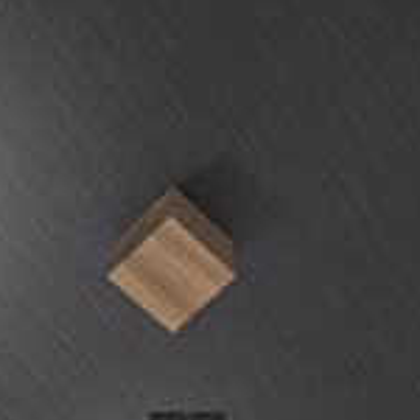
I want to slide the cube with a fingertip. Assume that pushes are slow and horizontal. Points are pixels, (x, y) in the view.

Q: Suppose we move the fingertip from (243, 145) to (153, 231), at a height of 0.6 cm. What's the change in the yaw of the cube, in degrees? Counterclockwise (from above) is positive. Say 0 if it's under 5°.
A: 44
